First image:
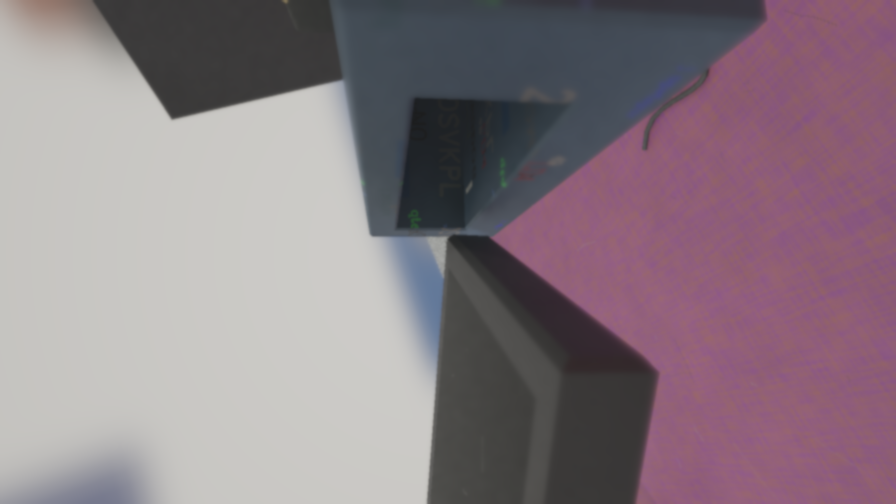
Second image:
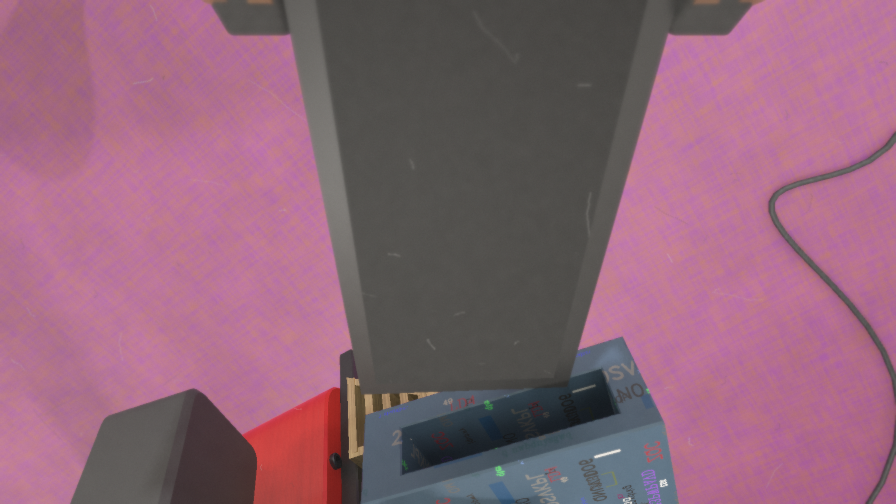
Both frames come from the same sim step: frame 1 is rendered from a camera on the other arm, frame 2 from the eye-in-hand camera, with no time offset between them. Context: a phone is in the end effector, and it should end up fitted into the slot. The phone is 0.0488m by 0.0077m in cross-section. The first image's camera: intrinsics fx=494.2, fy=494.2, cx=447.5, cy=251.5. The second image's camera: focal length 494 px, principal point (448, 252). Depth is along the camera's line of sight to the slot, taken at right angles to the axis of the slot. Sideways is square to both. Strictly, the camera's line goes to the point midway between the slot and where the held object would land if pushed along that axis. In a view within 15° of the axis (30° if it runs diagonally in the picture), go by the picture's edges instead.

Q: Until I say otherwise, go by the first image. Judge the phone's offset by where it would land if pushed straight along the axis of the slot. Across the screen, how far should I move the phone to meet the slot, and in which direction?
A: 7.4 mm to the left

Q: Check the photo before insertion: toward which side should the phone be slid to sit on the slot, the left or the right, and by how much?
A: The left, 7.4 mm

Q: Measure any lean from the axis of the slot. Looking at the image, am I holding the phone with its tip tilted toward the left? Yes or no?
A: No

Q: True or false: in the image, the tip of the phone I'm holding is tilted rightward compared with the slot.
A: True

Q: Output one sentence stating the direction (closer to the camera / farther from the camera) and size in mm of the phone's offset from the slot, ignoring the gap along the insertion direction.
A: The phone is 3.8 mm closer to the camera.

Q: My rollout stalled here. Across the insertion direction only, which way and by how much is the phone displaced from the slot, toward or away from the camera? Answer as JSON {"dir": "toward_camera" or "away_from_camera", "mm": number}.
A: {"dir": "toward_camera", "mm": 3.8}

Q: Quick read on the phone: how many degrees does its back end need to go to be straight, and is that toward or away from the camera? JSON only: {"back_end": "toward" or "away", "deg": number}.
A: {"back_end": "toward", "deg": 19.8}
